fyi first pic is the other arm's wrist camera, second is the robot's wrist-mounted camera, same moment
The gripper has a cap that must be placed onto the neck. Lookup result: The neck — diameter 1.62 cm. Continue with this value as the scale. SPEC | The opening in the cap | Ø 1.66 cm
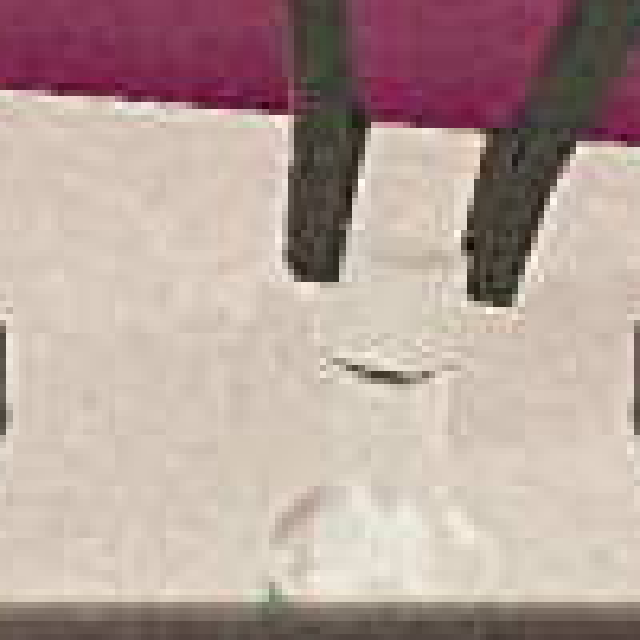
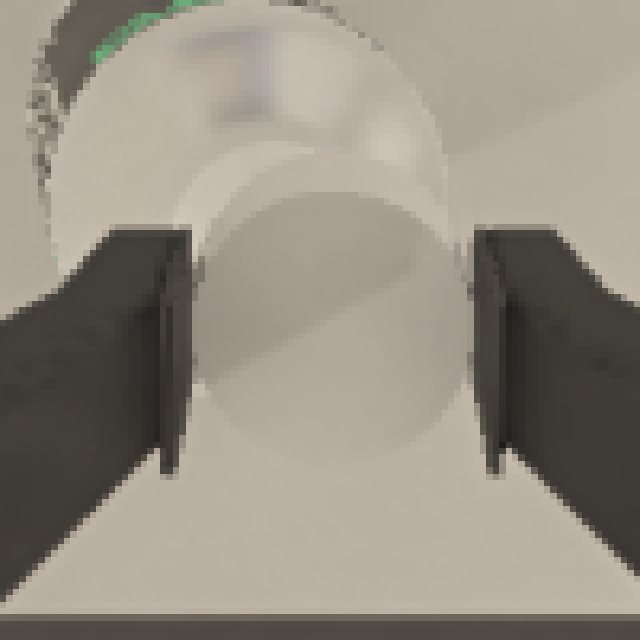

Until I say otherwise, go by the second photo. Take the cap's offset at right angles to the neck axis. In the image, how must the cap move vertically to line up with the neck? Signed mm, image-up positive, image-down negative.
-1 mm
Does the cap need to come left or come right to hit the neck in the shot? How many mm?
Left, 2 mm
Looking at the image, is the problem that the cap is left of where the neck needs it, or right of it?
It's right of it.
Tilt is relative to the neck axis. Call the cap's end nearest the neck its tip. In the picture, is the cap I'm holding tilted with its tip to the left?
No
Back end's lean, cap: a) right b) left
b
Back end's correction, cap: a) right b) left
a
